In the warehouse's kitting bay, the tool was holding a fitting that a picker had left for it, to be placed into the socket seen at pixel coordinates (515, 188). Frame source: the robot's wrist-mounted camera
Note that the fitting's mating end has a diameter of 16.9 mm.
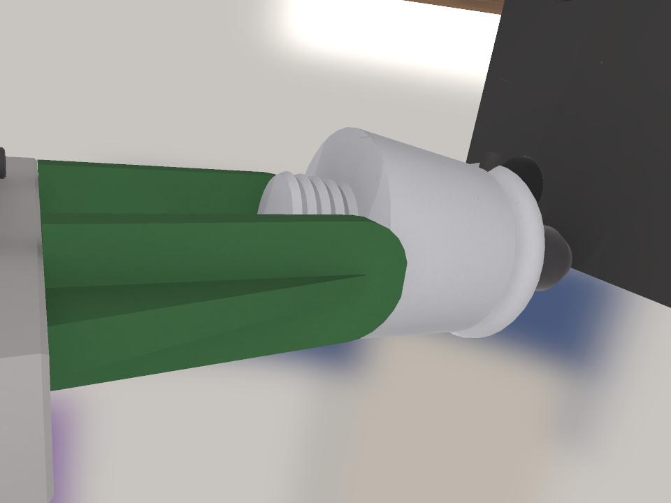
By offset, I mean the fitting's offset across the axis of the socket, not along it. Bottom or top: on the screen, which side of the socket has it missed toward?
bottom
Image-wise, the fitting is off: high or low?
Low
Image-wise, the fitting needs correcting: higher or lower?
Higher
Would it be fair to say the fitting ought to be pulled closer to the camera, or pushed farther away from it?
pushed
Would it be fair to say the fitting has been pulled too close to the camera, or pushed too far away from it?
pulled
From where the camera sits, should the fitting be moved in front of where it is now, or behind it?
behind
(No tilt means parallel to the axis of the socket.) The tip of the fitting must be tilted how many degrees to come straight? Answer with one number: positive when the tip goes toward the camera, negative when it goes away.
-2°
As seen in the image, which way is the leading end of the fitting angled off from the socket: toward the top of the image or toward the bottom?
bottom
